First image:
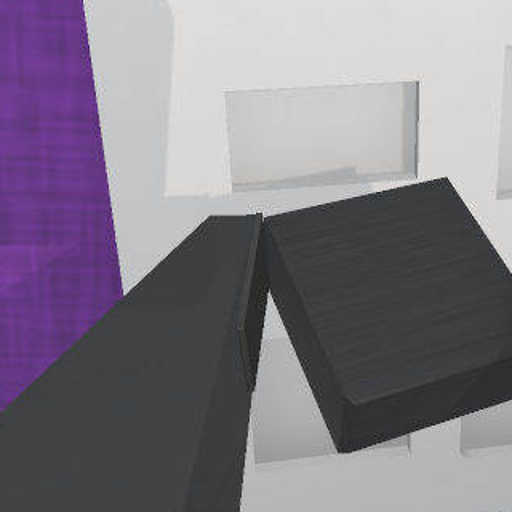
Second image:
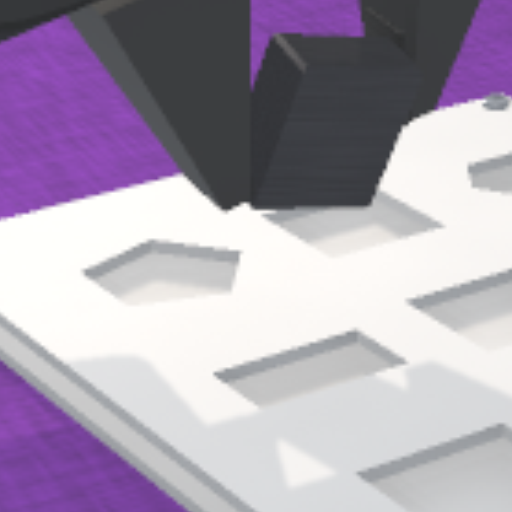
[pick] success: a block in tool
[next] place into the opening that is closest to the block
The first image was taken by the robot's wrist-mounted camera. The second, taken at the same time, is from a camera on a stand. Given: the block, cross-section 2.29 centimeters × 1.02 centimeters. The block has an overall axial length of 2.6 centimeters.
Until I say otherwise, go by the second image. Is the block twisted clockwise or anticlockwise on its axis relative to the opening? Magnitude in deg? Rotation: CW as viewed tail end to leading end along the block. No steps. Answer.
0°
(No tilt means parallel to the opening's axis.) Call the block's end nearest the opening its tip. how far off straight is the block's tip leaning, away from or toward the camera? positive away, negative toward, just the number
+10°
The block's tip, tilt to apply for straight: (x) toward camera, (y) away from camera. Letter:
x
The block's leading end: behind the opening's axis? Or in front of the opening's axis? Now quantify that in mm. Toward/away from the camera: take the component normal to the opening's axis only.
0.7 mm behind
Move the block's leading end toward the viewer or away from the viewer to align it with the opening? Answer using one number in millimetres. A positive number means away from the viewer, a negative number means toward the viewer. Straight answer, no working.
-0.7
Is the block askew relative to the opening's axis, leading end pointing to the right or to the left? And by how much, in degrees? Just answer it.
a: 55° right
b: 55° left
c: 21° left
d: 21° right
c
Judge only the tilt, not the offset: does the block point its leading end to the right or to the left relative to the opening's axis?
left
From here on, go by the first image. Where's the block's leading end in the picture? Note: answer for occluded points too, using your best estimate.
(353,222)
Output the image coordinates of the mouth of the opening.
(325,137)
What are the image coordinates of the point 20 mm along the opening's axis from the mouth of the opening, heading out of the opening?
(343,192)
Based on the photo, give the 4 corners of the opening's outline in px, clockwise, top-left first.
(224,91), (419,80), (417,179), (232,192)
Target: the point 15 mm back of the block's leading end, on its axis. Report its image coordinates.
(403,315)
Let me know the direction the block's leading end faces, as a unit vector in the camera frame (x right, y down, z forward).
[-0.39, -0.66, 0.64]
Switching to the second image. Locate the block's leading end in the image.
(295,192)
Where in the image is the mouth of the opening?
(310,367)
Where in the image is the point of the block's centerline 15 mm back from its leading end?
(326,113)
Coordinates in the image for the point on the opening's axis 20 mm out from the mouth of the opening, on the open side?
(304,257)
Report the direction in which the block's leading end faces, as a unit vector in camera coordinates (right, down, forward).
[-0.38, 0.70, 0.60]
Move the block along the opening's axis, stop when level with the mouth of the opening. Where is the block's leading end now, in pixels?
(305,366)
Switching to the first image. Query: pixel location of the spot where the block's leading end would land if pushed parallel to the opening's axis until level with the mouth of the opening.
(322,131)
